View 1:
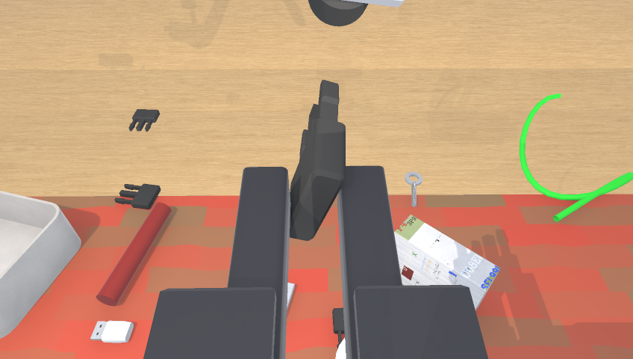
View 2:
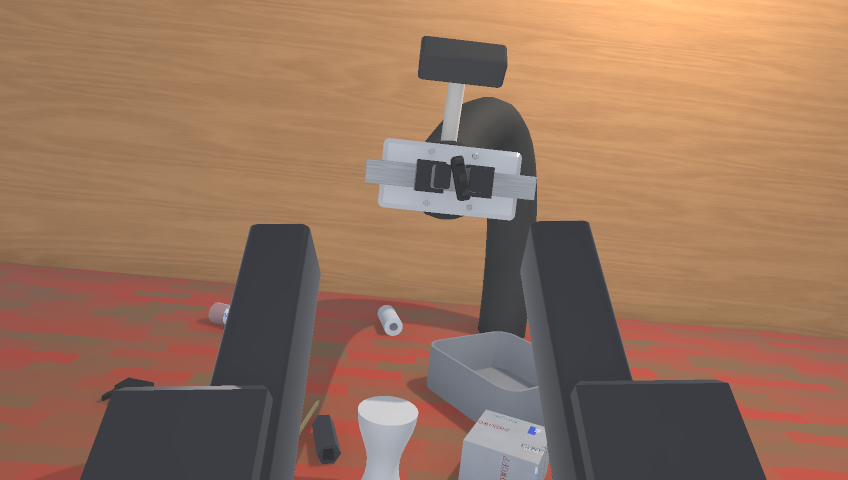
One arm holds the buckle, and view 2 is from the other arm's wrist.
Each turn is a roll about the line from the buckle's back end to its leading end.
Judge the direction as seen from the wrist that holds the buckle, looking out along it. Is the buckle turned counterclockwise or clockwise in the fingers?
clockwise

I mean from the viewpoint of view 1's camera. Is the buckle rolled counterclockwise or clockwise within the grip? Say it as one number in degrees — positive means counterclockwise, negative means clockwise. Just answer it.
-16.6

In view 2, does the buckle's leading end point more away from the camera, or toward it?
toward

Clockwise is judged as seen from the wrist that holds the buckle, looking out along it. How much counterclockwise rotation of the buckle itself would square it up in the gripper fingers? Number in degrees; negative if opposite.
16.6

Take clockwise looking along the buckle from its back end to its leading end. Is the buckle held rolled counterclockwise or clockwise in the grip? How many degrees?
clockwise, 16.6 degrees
